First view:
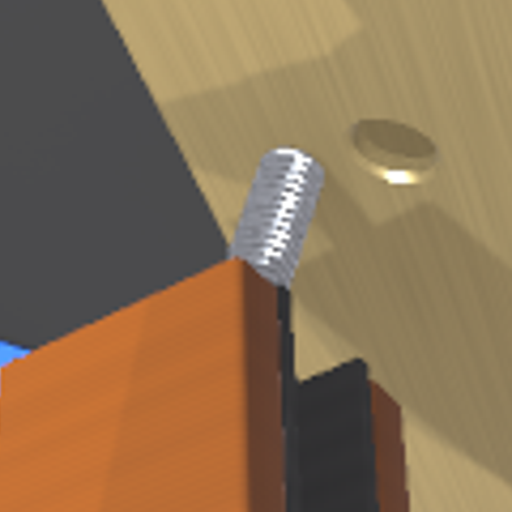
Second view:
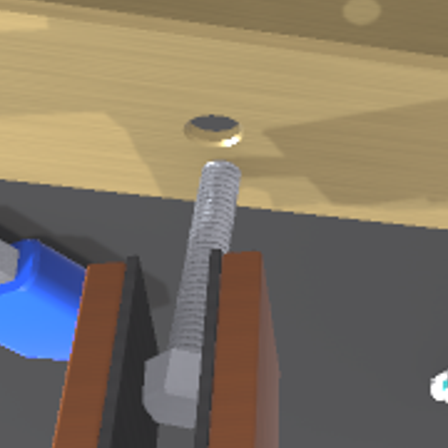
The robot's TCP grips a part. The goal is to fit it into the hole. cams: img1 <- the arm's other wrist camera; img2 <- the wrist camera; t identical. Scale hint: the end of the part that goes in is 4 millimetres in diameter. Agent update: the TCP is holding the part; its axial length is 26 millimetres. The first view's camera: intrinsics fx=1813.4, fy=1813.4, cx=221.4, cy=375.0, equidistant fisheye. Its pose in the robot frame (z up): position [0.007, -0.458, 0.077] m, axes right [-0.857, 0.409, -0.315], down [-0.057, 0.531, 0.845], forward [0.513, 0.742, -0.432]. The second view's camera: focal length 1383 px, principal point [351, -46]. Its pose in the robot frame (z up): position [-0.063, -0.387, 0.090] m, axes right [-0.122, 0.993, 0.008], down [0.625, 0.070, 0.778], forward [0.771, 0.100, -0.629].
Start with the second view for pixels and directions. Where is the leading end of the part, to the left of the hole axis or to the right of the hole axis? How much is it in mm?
right, 1.0 mm
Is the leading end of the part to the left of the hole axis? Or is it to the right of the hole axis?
right
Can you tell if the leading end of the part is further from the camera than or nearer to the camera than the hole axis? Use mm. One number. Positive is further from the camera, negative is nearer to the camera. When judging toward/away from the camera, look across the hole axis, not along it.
+6.8
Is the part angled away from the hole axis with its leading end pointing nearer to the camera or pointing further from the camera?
further
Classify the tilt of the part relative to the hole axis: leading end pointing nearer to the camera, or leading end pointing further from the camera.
further
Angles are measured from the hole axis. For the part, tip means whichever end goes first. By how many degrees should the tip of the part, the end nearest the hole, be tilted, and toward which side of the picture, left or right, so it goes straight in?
6° to the left
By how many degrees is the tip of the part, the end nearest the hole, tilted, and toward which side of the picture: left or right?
6° to the right
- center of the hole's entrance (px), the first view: [392, 151]
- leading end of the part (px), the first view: [292, 169]
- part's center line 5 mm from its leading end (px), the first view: [271, 233]
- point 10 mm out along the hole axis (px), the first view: [342, 299]
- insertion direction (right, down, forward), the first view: [0.31, -0.85, 0.43]
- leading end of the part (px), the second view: [221, 171]
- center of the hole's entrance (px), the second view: [213, 131]
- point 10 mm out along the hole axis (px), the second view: [207, 225]
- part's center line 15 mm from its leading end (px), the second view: [198, 304]
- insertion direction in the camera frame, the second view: [-0.01, -0.78, 0.63]
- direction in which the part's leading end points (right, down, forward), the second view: [0.08, -0.70, 0.71]
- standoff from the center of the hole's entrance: 0.4 mm
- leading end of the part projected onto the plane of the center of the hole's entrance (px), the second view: [222, 167]
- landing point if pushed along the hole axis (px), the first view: [294, 163]
